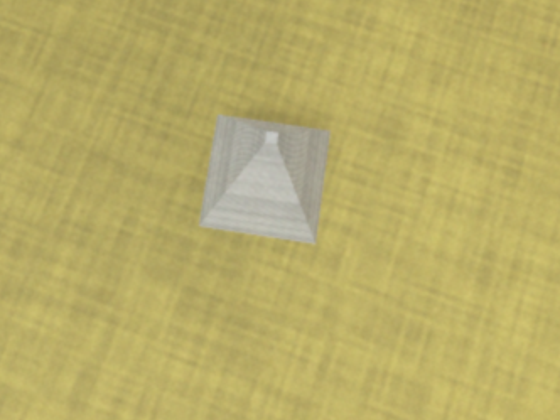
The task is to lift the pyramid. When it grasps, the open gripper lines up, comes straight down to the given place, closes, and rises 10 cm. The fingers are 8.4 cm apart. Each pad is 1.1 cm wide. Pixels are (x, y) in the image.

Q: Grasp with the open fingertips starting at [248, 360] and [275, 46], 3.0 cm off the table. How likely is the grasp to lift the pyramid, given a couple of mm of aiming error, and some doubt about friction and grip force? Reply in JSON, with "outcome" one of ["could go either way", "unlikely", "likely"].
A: {"outcome": "likely"}
